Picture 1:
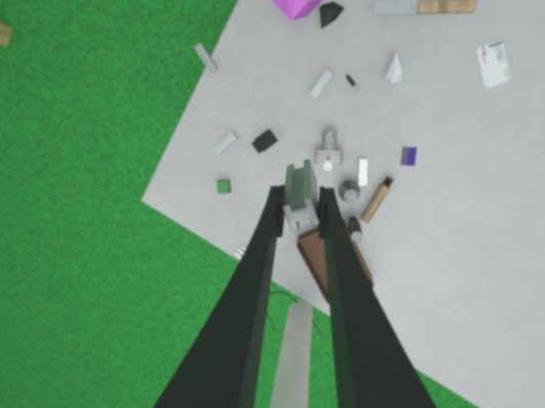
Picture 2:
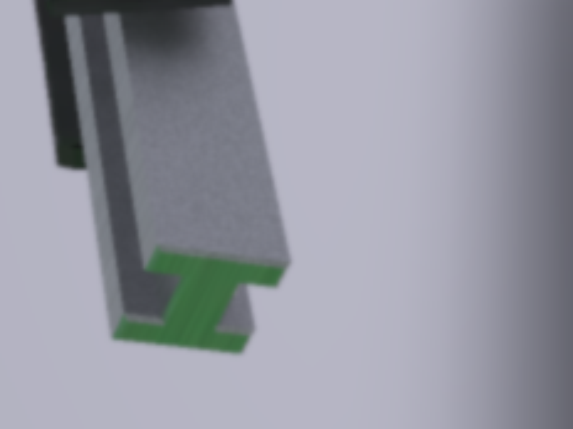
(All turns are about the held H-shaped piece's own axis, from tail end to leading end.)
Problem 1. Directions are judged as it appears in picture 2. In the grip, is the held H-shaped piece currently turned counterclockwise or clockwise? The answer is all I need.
Clockwise
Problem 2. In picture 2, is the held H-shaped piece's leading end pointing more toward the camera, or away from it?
Toward
